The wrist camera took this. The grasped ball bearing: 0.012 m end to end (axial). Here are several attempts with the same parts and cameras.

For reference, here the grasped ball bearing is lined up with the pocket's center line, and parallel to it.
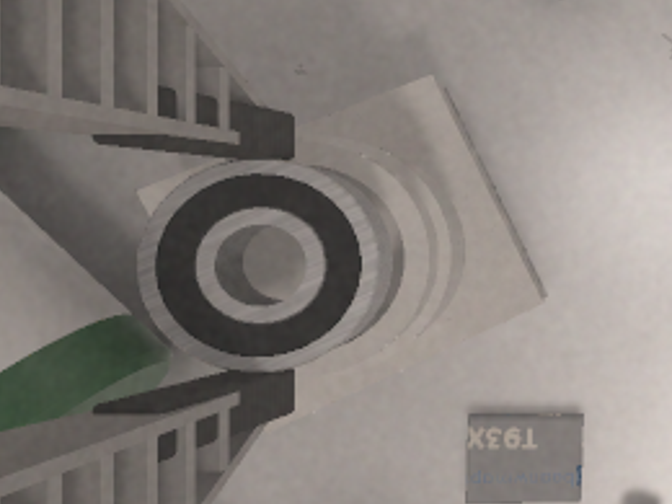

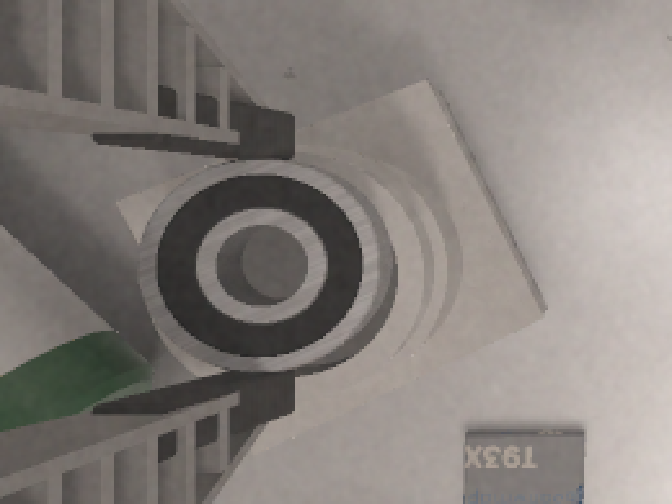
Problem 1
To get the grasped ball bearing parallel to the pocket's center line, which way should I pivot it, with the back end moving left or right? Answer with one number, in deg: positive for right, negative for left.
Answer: -1

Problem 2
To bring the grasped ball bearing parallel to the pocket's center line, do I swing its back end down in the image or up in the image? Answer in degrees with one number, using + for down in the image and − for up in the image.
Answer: -1

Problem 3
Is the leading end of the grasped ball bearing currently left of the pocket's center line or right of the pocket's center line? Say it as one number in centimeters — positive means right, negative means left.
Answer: 0.0

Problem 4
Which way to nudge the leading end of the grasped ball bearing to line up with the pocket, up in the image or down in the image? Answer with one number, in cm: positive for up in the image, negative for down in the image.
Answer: -0.2
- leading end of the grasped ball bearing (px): (284, 261)
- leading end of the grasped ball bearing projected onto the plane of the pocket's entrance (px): (286, 261)

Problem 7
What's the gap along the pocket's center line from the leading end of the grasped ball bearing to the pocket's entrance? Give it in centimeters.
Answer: Unclear when looking along the axis: about 0 to 1 cm. A look from the side would settle it.

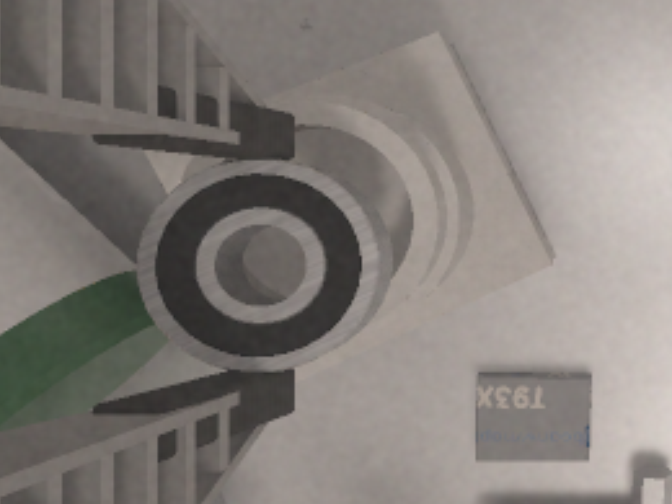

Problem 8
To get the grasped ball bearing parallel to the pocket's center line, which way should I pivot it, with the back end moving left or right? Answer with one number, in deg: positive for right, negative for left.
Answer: 0

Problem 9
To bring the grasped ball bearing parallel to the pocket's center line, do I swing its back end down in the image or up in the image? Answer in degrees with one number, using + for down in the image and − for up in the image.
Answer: 3

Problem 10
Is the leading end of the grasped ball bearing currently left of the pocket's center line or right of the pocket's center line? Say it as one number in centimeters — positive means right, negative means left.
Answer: -0.2

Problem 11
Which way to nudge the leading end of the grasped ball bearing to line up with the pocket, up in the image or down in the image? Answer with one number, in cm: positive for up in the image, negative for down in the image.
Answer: 0.6
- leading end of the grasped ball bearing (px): (285, 261)
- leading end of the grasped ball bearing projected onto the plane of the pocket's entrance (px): (300, 257)

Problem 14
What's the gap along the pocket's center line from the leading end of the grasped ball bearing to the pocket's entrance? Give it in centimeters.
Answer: Unclear when looking along the axis: about 0.1 to 1.8 cm. A look from the side would settle it.

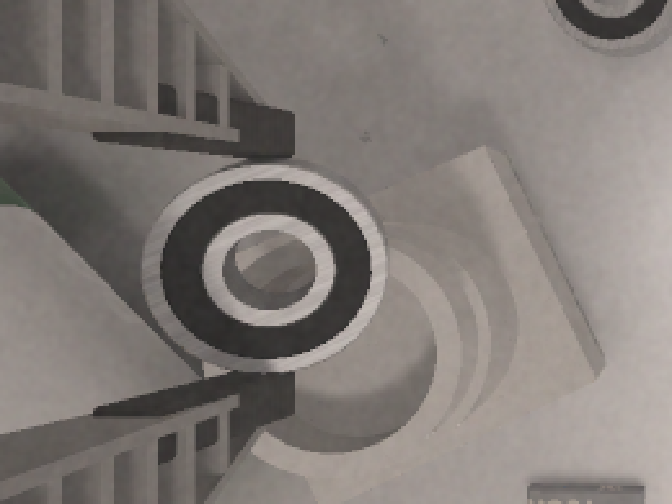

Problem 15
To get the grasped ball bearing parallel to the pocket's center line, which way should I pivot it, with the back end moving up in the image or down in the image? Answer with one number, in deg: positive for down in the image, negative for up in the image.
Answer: -11

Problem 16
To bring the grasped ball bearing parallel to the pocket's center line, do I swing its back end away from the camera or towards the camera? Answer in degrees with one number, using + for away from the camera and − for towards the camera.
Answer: 14

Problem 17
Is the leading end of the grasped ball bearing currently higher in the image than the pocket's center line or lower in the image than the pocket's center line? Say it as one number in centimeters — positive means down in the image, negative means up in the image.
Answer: -1.7

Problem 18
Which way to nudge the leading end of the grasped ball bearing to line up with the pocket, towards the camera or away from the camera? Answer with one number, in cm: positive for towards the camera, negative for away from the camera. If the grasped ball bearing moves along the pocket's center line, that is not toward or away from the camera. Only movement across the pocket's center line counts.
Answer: 0.3
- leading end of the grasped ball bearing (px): (279, 256)
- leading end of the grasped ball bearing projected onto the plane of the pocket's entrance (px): (292, 255)
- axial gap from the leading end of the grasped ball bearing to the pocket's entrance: 0.5 cm

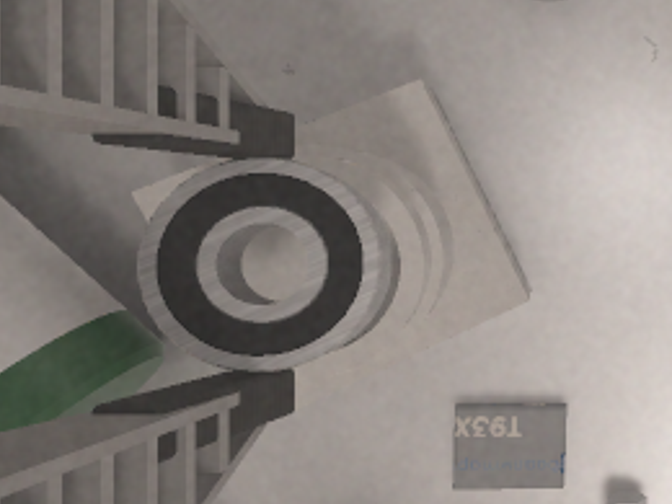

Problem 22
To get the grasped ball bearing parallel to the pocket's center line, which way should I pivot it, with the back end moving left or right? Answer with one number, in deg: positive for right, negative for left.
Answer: 0

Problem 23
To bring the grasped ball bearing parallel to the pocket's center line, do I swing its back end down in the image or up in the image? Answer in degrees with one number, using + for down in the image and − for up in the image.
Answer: 4

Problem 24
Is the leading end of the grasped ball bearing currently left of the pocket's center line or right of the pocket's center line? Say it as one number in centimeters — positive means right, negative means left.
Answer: 0.1

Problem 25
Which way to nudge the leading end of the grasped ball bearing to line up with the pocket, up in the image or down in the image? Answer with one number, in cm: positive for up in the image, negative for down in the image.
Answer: -0.2
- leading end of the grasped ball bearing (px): (284, 263)
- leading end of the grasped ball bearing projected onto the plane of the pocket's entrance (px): (309, 255)

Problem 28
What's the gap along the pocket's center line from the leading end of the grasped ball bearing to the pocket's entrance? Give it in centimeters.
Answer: Unclear when looking along the axis: about 0.9 to 2.7 cm. A look from the side would settle it.

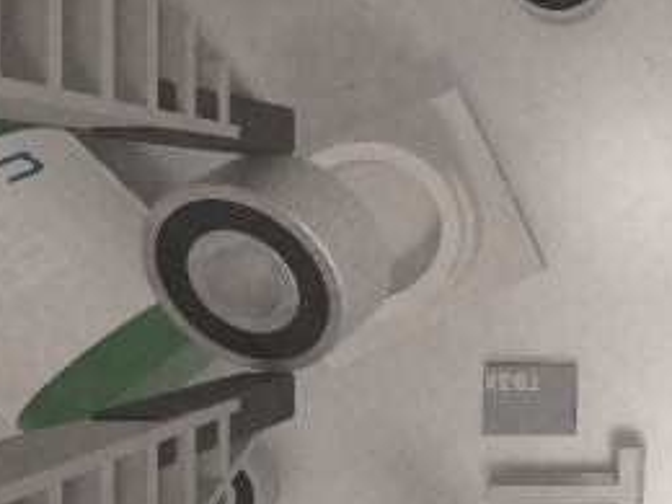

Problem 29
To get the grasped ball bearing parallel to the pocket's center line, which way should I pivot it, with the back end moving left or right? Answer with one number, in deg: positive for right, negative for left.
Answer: 21

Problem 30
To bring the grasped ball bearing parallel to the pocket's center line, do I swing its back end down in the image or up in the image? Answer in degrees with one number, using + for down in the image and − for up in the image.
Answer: -25

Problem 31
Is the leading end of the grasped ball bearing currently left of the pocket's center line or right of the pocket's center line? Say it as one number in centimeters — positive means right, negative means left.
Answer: 0.2

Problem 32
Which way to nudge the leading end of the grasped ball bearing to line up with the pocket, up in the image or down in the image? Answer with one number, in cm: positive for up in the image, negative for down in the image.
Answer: 0.2
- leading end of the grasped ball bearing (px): (295, 245)
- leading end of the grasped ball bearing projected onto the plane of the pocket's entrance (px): (375, 238)

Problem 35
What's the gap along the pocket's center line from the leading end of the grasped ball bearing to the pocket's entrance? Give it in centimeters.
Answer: Unclear when looking along the axis: about 5.2 to 7.5 cm. A look from the side would settle it.

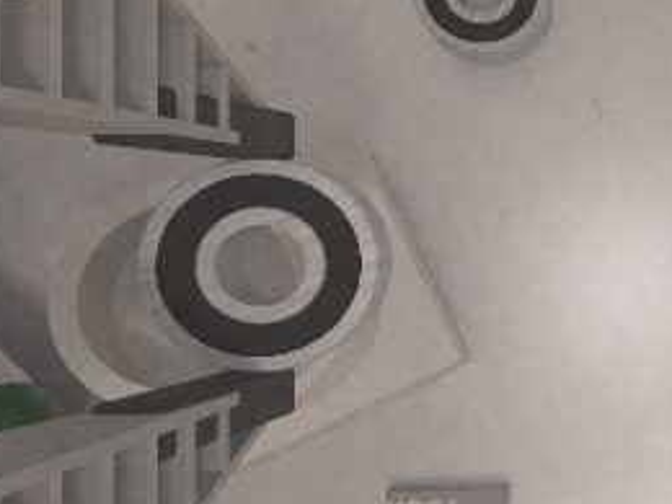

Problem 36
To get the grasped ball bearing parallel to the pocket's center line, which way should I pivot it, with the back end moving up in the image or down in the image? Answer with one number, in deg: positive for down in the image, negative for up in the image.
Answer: -8

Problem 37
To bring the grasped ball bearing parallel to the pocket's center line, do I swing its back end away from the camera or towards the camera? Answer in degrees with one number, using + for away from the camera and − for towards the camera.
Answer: 3

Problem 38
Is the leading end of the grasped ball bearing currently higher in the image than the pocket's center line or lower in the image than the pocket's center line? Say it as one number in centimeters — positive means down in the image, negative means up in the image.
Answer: -0.8

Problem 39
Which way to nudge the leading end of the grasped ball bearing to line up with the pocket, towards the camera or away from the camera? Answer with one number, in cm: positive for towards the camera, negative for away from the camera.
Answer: -1.4
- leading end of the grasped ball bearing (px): (285, 261)
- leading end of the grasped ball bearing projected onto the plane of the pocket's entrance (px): (307, 270)
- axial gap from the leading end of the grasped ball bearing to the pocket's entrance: 1.2 cm

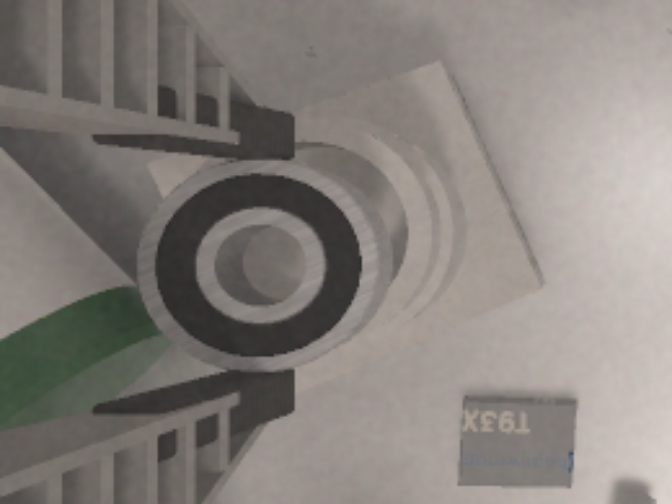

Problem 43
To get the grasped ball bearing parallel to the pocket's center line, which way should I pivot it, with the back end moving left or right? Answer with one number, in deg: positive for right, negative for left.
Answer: 0

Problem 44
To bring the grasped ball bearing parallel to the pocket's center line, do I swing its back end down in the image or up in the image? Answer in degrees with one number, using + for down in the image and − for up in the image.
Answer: 0

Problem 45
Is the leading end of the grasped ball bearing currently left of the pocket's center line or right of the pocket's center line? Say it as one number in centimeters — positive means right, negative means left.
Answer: 0.0

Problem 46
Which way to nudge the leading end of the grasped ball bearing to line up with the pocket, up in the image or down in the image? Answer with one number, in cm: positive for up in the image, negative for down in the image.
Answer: 0.4
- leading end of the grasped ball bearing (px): (285, 261)
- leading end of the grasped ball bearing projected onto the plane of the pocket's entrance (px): (308, 258)

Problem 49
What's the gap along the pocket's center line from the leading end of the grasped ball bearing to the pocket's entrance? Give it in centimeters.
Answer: Unclear when looking along the axis: about 0.5 to 2.3 cm. A look from the side would settle it.
